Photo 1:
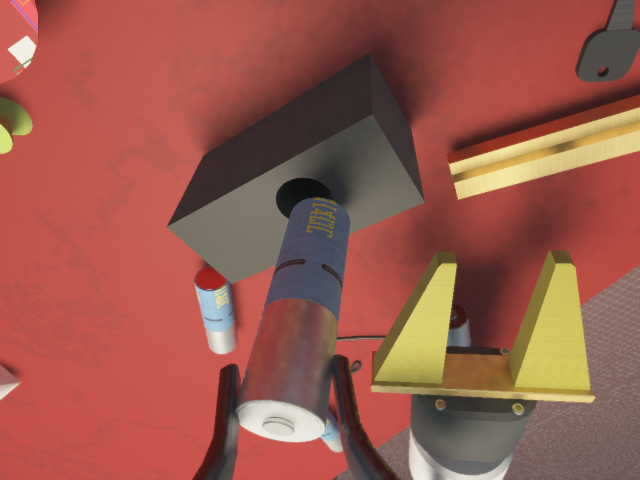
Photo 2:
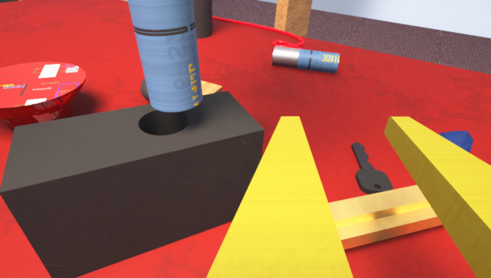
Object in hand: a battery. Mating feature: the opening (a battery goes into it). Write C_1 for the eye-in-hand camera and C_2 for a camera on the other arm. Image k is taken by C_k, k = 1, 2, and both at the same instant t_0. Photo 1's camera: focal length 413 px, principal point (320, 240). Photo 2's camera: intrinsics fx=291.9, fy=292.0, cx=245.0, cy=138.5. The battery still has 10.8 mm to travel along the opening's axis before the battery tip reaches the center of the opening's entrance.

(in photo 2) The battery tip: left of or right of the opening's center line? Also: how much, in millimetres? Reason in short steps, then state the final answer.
Tip at (177, 100), opening at (164, 121)
Gap along the axis ≈ 10.8 mm
Pushed straight in, it lands at (179, 122)
Its miss has a component of 14.6 px right
Scale that way ≈ 2.39 px/mm
Offset = 14.6 / 2.39 = 6.1 mm
Answer: Right, 6.1 mm
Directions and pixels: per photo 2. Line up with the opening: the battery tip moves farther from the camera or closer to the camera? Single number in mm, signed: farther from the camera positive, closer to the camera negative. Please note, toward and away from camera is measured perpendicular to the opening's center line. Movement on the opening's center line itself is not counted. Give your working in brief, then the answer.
Photo 2: tip at (177, 100), opening at (164, 121)
Photo 1: tip at (320, 221), opening at (304, 201)
Let g be the gap along the axis, d the offset away from photo 2's camera, and s the offset to the right in photo 2
s ≈ 6.1 mm
In photo 2 it looks 8.0 mm out along the axis: 0.85 g + 0.52 d - 0.01 s = 8.0
In photo 1 it looks 5.7 mm out along the axis: 0.62 g - 0.68 d - 0.39 s = 5.7
Solving: g = 10.8 mm, d = -2.1 mm
Answer: 2.1
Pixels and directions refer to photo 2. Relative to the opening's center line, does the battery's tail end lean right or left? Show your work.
Tip at (177, 100)
30 mm back along its center line: (164, 23)
If it were straight, that would be at (169, 23)
The difference has a component of 5.2 px left
At about 2.94 px/mm, that's 5.2 / 2.94 = 1.8 mm
Its tail end leans asin(1.8 / 30) = 3° that way, so its tip points right
Answer: Left
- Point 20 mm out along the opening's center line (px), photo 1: (298, 239)
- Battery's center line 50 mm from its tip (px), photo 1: (294, 346)
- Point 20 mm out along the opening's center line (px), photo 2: (158, 77)
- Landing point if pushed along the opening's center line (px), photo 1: (322, 201)
